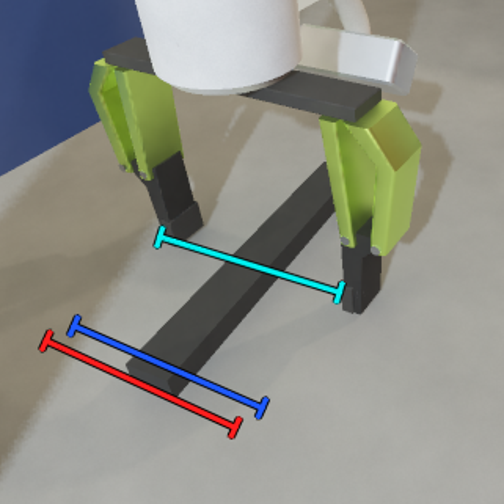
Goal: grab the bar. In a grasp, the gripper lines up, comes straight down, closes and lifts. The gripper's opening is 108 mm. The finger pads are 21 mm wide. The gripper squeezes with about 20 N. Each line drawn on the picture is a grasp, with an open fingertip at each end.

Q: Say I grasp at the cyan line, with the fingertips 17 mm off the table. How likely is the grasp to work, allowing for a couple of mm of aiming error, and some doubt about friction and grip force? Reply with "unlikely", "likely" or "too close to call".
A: unlikely
